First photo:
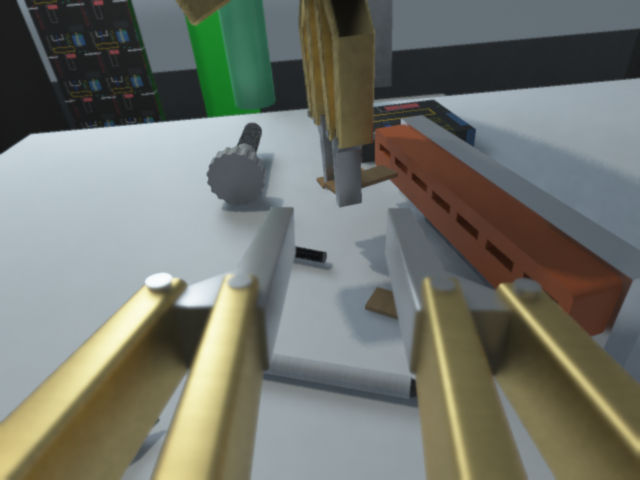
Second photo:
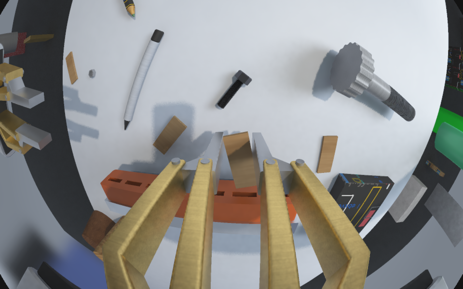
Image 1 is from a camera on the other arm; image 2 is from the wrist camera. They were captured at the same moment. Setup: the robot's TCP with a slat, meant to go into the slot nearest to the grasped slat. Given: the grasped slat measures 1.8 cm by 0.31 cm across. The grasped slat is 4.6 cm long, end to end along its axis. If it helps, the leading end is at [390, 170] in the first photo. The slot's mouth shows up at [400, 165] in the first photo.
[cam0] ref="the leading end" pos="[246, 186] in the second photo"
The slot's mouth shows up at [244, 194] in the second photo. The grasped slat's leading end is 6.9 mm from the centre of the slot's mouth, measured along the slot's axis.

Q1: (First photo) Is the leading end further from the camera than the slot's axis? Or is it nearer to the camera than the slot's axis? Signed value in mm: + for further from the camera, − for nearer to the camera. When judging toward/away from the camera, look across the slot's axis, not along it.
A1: 3

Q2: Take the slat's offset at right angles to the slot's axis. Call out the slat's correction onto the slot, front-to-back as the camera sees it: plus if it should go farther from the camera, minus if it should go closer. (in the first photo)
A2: -3 mm

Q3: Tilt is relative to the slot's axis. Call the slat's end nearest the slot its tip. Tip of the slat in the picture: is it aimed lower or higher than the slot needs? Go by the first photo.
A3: higher

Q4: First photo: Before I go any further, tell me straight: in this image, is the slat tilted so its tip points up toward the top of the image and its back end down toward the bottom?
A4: Yes

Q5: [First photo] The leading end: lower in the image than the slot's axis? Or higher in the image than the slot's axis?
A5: Lower

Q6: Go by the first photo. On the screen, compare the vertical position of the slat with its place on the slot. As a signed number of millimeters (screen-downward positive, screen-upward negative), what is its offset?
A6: +2 mm
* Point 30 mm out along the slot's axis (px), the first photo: [358, 173]
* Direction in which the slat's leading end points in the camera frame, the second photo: [0.22, 0.89, 0.40]
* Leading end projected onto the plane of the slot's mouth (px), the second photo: [246, 192]
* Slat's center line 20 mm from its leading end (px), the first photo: [365, 178]
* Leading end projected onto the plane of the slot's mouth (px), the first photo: [399, 168]

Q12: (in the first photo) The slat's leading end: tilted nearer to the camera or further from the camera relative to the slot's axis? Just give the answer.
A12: Further
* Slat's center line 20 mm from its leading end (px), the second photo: [242, 166]
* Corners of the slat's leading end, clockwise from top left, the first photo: [382, 164], [398, 172], [398, 176], [382, 168]
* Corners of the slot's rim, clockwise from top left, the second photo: [232, 191], [256, 192], [256, 196], [232, 196]
